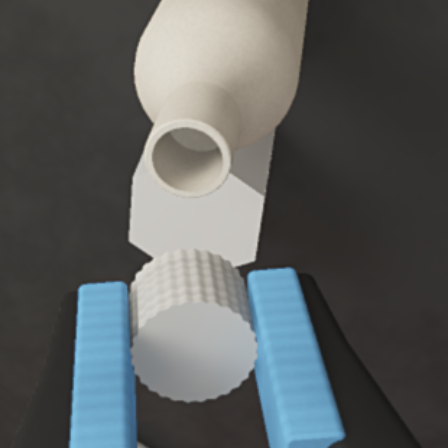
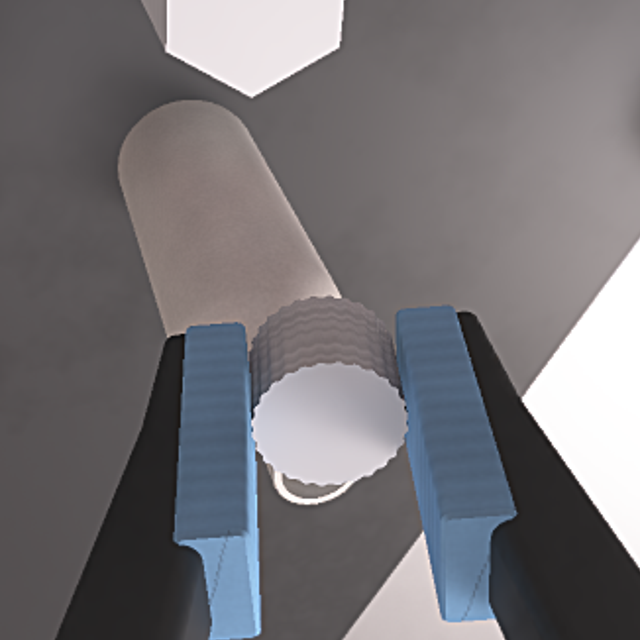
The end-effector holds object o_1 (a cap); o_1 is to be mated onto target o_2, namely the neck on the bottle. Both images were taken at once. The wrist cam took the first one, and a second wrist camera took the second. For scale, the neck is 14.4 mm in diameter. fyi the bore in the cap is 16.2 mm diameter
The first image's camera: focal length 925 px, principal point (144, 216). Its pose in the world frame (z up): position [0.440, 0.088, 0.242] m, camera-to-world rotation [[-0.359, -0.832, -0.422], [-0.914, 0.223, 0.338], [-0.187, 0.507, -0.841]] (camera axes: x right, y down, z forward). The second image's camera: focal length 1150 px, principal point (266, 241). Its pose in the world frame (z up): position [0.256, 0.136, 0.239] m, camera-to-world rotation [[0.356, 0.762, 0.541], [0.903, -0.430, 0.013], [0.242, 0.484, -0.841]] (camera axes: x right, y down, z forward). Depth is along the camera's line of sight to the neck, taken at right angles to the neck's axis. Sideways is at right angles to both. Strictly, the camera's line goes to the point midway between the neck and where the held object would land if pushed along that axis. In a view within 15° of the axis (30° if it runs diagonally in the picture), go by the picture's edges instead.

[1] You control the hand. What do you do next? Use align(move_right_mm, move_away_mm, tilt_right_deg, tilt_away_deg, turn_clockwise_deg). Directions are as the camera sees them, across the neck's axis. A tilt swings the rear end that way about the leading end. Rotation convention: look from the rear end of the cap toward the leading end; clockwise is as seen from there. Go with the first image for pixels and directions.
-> align(-6.4, -23.6, -12, 3, 0)
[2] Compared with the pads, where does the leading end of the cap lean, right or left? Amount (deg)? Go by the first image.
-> 0 degrees
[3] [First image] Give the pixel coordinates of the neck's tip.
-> (187, 160)
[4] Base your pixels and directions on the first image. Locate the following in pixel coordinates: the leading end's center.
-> (187, 298)
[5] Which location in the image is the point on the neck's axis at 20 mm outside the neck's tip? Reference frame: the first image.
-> (166, 223)
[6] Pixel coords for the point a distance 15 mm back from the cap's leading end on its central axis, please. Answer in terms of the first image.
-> (194, 353)
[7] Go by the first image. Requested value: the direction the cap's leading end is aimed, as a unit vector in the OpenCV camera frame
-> [-0.03, -0.51, 0.86]
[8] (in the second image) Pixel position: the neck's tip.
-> (318, 469)
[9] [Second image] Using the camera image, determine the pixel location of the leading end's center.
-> (321, 356)
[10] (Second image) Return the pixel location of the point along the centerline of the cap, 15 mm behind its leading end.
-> (329, 425)
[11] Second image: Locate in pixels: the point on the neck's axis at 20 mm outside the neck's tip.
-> (358, 563)
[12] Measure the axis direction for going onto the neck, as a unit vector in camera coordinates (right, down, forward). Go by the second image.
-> [-0.24, -0.48, 0.84]
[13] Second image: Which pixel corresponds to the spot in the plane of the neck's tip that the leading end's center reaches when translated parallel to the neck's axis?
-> (313, 339)
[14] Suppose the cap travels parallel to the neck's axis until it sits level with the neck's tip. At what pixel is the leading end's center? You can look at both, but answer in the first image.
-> (191, 283)
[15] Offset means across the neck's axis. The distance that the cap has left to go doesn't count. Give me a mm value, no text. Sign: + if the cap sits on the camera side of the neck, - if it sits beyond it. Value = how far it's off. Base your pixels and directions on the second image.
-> 23.3
